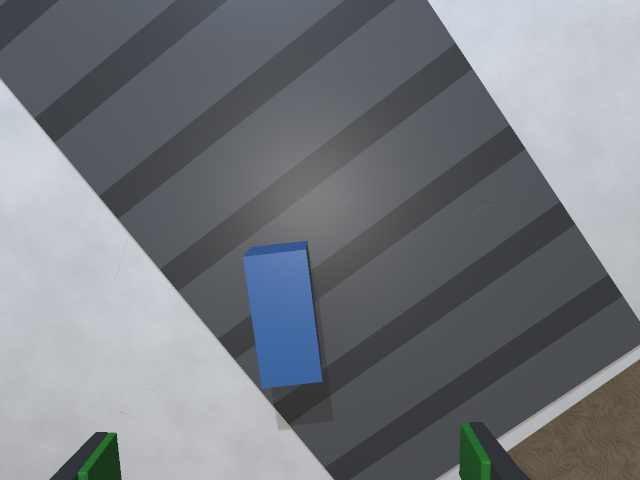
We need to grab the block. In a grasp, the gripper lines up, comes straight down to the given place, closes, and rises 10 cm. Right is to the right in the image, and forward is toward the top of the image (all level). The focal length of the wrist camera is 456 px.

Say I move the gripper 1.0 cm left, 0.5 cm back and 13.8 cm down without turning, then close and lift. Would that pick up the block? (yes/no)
yes
